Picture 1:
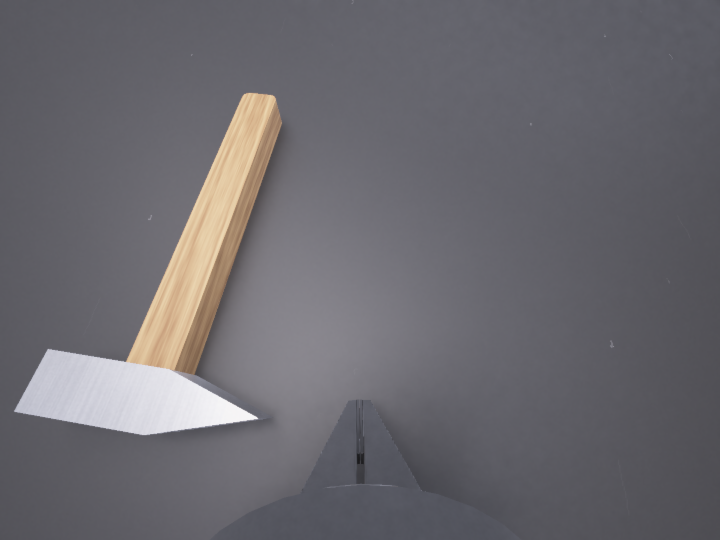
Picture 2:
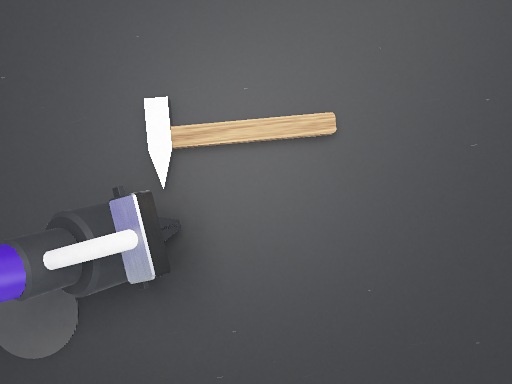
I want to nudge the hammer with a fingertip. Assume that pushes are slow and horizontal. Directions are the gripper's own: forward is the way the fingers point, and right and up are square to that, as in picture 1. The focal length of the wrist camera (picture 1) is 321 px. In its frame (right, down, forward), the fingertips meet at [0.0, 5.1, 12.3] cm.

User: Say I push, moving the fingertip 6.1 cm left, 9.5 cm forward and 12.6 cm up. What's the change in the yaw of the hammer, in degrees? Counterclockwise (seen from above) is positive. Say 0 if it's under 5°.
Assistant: 7

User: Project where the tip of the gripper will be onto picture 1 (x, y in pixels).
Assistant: [249, 112]

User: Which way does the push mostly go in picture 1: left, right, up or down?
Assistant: up

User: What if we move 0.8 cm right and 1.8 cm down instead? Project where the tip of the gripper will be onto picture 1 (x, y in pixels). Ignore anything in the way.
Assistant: [379, 442]
